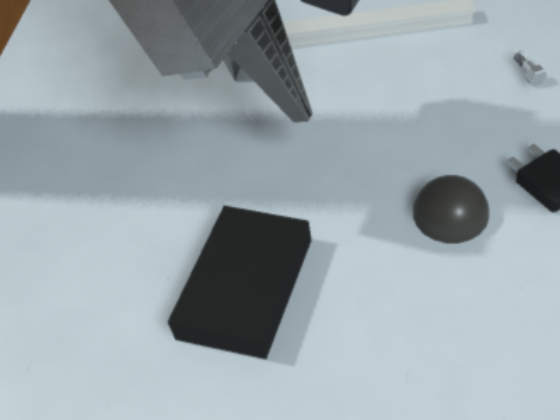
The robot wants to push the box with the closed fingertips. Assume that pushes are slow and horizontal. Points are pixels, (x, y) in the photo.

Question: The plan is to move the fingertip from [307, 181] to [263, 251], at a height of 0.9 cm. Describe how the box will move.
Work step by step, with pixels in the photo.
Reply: In the photo, it goes mostly down.
The center of mass is at [244, 278].
The push's line passes through the center of mass.
Pushing down, through the center of mass, slides it with almost no turn.
Answer: It slides along with almost no turn.
